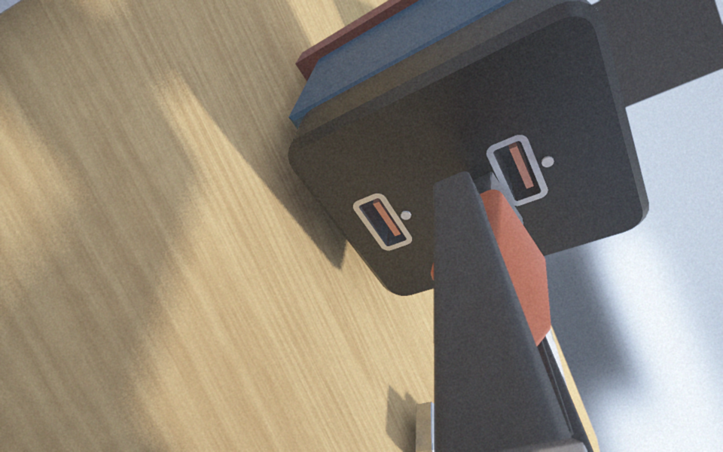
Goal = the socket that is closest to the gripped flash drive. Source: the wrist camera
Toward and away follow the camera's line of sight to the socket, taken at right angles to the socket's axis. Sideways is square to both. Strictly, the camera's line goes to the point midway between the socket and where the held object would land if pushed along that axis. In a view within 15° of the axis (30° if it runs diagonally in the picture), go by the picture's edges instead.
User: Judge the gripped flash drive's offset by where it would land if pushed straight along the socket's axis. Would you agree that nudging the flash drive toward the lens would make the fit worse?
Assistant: No

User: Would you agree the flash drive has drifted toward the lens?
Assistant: No

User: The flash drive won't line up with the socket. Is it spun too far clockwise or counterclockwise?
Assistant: It's spun 9° too far counterclockwise.

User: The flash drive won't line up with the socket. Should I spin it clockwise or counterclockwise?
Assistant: Spin it 9° clockwise.

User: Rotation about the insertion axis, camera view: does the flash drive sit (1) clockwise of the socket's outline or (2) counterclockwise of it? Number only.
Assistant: 2

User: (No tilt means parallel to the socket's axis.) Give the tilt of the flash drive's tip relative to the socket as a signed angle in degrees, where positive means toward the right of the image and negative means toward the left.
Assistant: +7°

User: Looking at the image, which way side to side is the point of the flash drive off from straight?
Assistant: Right

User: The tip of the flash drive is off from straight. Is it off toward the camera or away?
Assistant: away

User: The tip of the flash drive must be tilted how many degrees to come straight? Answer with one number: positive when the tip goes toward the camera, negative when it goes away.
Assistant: +8°

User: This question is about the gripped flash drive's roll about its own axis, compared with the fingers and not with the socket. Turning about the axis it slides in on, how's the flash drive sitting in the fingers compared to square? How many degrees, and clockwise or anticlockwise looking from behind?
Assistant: 12 degrees anticlockwise

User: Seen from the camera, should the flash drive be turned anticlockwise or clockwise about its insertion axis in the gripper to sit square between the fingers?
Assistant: Clockwise

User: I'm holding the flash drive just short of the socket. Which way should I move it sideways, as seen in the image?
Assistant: Right.

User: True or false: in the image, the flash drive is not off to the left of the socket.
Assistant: False

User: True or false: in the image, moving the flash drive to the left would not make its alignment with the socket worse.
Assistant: False
